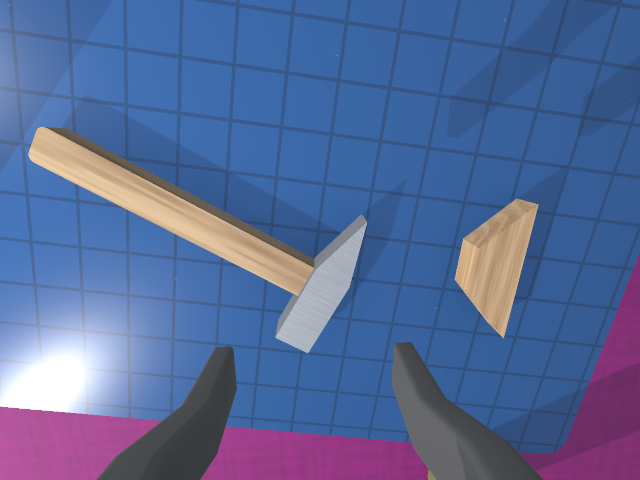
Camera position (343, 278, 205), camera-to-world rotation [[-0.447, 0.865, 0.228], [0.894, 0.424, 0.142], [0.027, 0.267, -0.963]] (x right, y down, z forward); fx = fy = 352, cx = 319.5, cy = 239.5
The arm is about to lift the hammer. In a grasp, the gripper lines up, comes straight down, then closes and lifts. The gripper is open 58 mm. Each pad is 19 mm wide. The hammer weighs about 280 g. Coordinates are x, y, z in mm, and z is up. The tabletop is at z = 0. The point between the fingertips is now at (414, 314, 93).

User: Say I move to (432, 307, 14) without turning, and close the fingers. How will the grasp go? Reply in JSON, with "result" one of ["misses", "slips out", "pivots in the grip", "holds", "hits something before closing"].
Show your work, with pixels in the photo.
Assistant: Open fingertips: (238, 306) and (336, 304)
Their height above the table: 14 mm
Way in: a finger hits the hammer at (338, 294).
Answer: {"result": "hits something before closing"}
